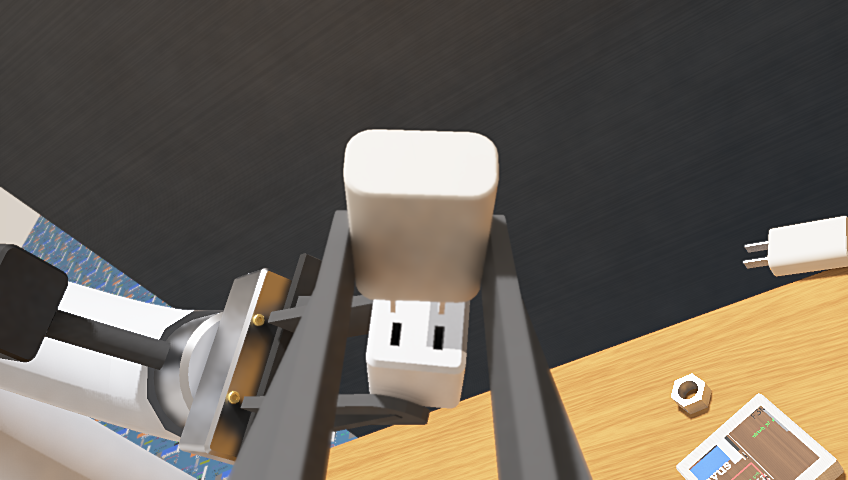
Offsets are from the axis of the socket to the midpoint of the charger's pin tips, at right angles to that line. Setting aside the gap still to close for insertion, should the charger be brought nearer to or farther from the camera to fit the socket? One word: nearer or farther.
farther

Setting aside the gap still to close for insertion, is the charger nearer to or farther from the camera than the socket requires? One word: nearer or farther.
nearer

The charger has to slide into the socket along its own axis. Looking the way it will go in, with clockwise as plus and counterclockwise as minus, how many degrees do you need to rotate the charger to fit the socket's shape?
+4°

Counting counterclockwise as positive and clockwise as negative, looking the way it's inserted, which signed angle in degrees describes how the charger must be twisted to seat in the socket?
-4°
